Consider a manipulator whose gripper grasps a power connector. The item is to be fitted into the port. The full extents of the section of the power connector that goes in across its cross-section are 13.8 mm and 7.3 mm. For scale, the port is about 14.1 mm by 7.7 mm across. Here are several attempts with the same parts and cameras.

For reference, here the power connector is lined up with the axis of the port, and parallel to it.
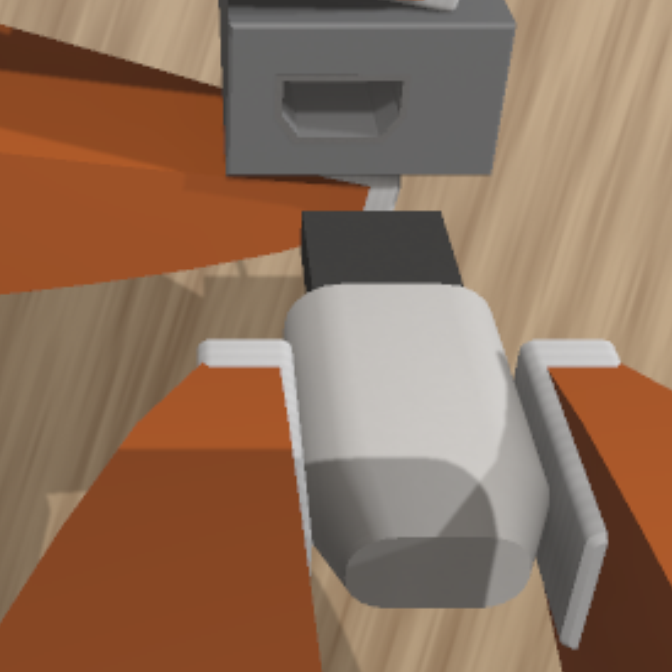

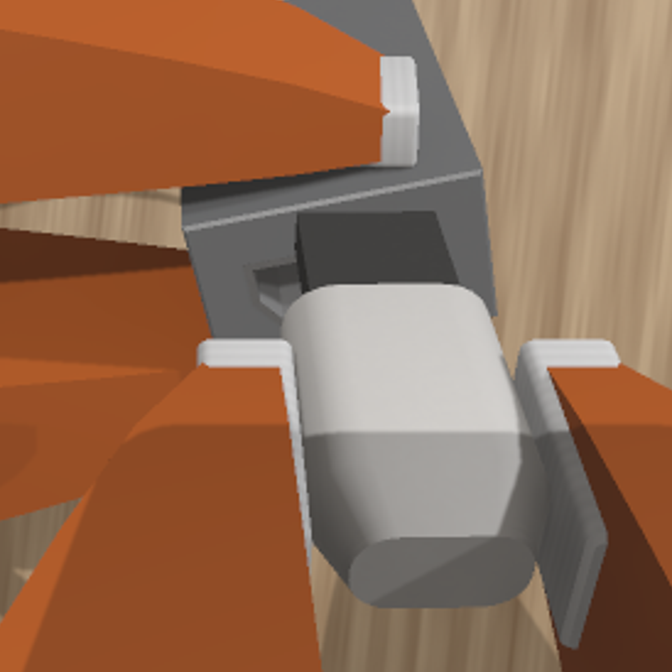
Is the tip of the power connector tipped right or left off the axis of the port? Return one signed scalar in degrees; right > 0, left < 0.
0
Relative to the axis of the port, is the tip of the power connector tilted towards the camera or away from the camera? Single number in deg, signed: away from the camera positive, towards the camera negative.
0
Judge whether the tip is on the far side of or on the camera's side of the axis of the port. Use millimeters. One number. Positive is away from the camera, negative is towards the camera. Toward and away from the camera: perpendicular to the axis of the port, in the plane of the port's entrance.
-11.8

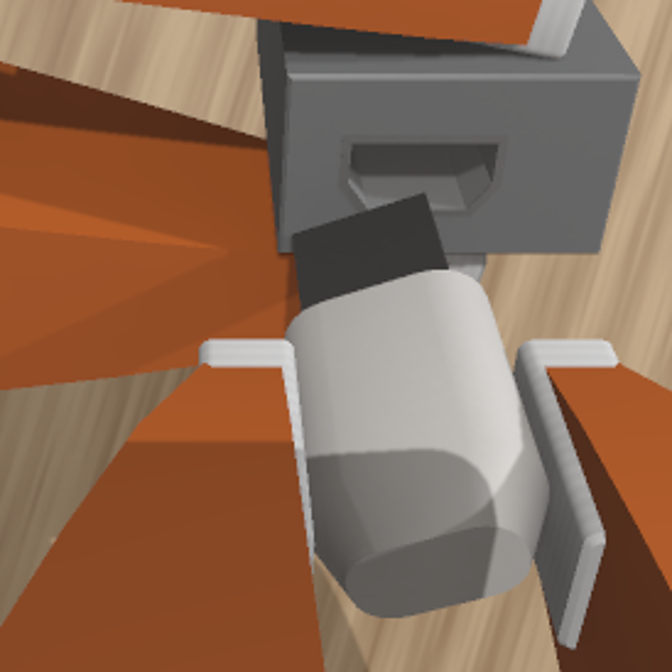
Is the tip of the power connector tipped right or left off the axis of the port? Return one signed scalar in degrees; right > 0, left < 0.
0
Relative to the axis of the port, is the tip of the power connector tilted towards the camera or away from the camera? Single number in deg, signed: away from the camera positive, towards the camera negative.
0
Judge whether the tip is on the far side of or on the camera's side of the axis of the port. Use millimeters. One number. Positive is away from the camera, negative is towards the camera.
5.7

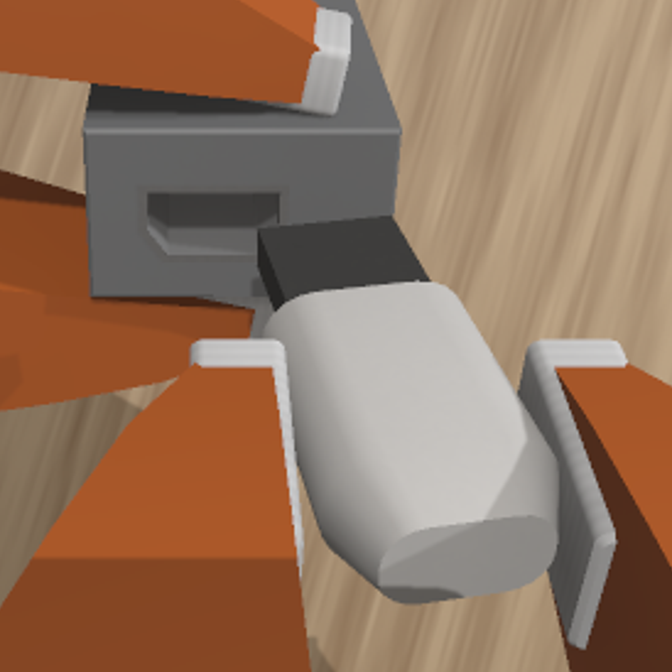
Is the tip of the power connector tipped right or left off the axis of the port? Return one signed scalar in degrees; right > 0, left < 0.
-9
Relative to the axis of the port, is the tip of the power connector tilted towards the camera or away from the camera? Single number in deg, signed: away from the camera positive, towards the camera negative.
-3

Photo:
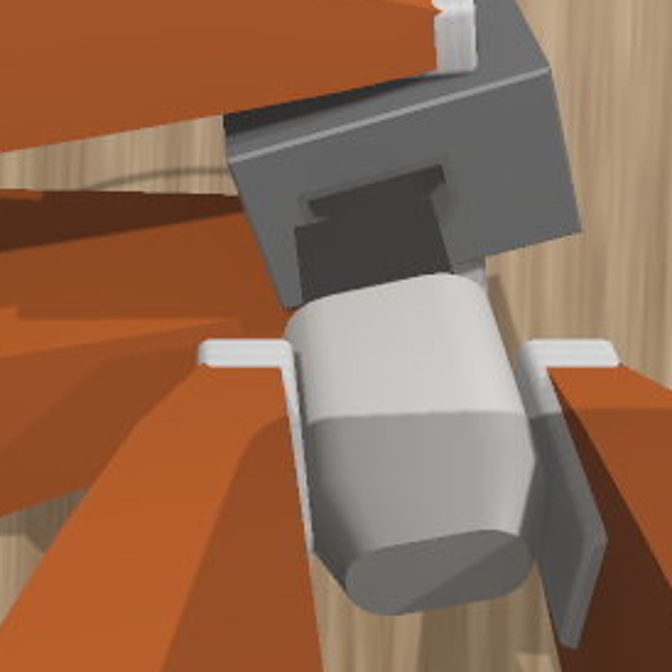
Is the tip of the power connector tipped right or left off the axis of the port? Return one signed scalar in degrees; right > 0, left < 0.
0
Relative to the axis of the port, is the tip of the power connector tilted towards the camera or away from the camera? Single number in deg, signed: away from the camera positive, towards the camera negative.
0

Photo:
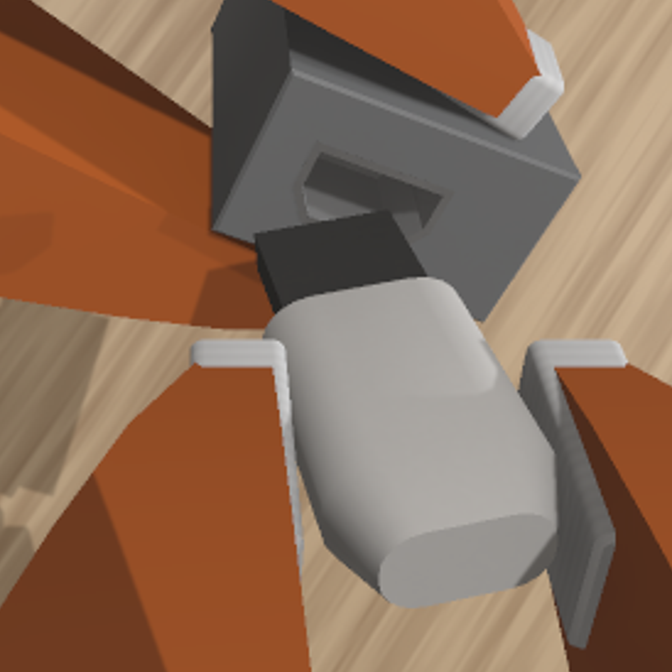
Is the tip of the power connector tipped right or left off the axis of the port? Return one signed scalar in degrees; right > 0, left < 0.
-10
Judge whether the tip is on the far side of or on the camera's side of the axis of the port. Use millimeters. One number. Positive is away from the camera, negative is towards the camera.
0.6

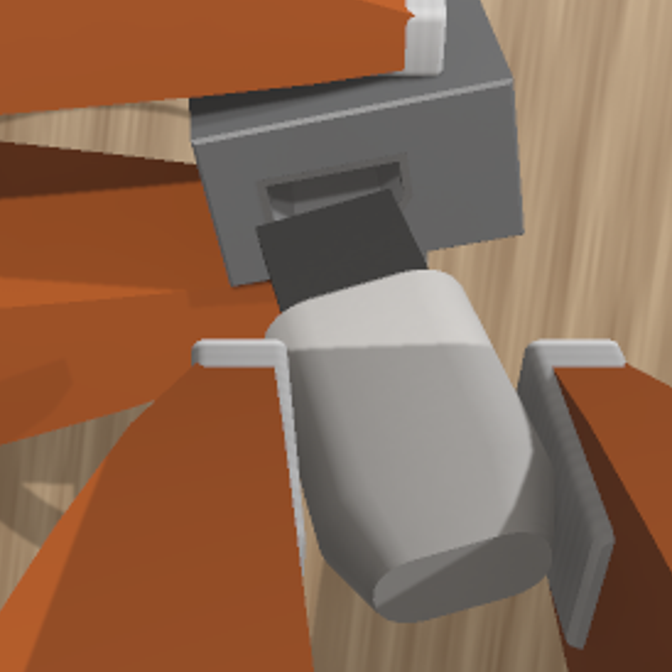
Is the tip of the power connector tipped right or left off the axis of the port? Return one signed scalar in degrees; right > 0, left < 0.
-8
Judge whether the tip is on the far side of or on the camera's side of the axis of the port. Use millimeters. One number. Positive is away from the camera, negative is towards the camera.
-2.5
